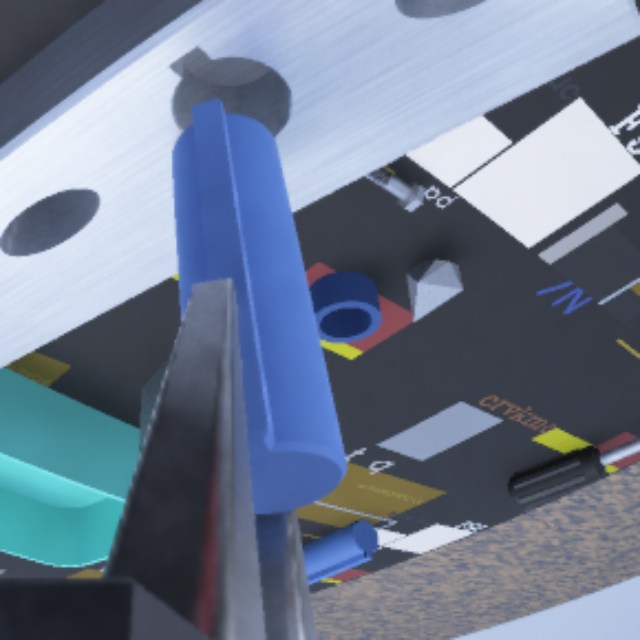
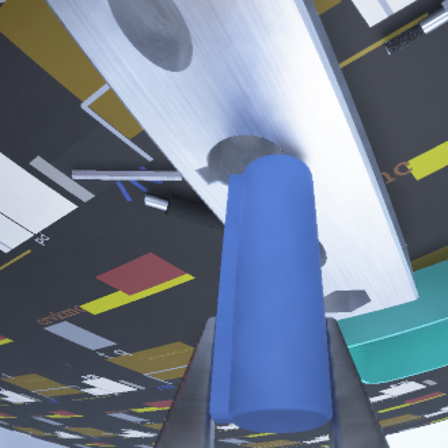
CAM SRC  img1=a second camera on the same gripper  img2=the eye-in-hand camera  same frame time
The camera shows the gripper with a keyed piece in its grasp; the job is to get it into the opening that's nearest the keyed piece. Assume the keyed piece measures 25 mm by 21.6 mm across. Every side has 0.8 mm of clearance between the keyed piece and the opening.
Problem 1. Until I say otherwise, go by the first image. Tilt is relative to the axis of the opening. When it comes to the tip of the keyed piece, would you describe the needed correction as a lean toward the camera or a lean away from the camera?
Toward

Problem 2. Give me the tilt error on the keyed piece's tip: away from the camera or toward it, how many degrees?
Away from the camera, 3°

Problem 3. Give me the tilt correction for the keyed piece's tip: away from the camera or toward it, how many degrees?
Toward the camera, 3°

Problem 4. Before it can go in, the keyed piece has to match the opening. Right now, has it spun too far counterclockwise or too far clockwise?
clockwise

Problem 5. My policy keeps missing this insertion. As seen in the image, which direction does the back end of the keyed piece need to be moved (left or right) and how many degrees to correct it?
Left, 4 degrees

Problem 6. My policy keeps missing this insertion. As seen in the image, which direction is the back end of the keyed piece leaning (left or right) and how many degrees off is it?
Right, 4 degrees

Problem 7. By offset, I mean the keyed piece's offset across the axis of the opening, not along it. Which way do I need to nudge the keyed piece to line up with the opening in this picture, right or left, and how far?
Right, 1.8 mm

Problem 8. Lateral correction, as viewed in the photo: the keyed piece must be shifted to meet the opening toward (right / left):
Right

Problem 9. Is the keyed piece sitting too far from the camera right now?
Yes

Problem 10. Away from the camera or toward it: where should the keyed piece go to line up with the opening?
Toward it
